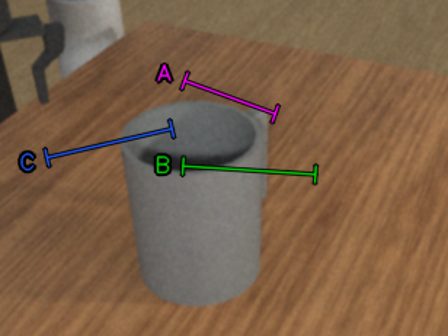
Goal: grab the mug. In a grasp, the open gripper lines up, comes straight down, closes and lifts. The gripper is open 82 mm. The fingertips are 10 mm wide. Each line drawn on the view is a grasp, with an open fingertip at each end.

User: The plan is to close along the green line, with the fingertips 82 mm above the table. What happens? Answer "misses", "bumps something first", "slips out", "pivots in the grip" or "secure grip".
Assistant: secure grip
